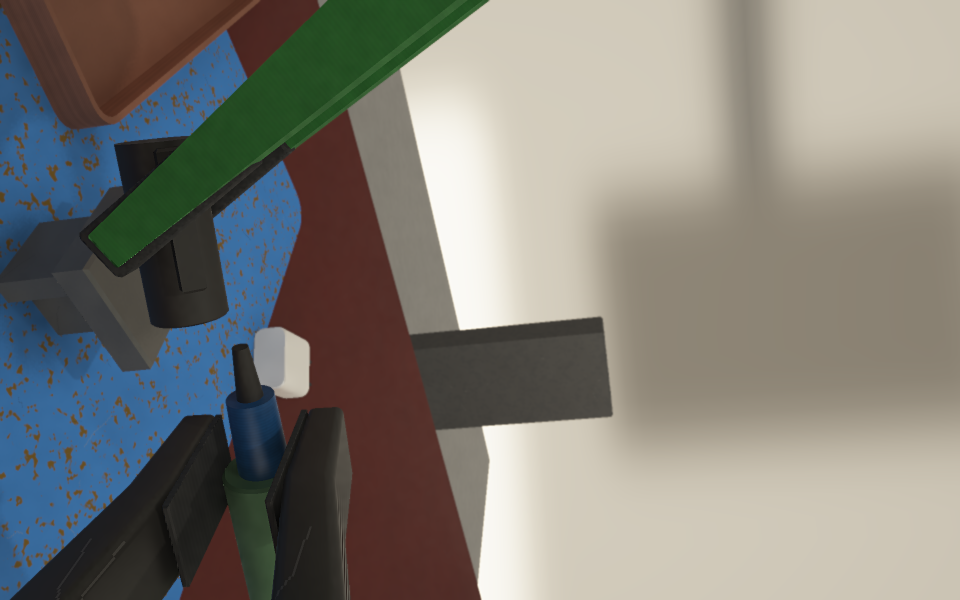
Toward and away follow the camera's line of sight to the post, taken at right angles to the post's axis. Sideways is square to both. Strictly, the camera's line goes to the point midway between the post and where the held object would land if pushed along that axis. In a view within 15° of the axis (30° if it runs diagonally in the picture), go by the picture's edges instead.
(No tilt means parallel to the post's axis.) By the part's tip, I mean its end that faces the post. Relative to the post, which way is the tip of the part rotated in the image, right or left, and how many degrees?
Left, 2 degrees
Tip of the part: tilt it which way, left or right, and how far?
2° to the right
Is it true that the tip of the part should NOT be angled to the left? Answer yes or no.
yes
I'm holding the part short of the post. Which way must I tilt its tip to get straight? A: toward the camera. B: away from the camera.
B
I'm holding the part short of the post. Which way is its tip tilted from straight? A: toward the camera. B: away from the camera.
A
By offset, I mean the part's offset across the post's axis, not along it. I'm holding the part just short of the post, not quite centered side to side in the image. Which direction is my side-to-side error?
Leftward.
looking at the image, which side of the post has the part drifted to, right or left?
left
